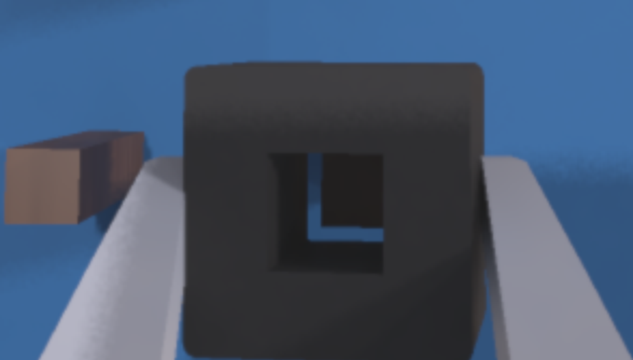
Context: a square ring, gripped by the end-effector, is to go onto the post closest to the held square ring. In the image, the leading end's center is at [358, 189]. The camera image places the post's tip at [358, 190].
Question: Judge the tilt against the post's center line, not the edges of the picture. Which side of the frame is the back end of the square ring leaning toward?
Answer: Left
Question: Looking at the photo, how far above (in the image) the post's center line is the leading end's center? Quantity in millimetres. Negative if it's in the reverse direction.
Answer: 0.3
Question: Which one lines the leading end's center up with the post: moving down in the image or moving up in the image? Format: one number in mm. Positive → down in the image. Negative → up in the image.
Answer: 0.3
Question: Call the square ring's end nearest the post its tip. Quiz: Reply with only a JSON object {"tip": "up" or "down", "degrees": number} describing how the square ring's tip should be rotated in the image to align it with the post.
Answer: {"tip": "down", "degrees": 2}
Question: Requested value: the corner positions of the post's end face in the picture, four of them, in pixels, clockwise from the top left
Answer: [321, 152], [395, 153], [394, 228], [320, 227]
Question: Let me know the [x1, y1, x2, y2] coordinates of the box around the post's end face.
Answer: [320, 152, 395, 228]
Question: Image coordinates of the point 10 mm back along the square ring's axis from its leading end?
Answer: [341, 201]
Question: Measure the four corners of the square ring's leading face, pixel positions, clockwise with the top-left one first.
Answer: [235, 61], [484, 62], [486, 321], [234, 314]
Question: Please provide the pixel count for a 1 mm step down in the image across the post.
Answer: 10.9
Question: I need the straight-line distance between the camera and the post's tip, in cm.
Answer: 13.8 cm
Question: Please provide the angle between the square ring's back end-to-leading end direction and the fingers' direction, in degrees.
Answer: 36
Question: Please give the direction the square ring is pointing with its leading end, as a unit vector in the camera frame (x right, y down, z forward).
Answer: [0.16, 0.07, 0.98]
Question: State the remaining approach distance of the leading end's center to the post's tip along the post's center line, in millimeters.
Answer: Hard to tell when looking along the axis: roughly 0 to 5 mm. A look from the side would help.
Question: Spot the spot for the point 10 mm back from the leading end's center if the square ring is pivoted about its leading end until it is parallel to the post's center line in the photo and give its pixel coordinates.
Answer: [360, 198]
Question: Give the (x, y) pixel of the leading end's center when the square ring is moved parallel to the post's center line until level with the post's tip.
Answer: [358, 187]
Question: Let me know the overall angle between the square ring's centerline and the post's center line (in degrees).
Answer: 9
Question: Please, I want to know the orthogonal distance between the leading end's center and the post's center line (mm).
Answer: 0.3
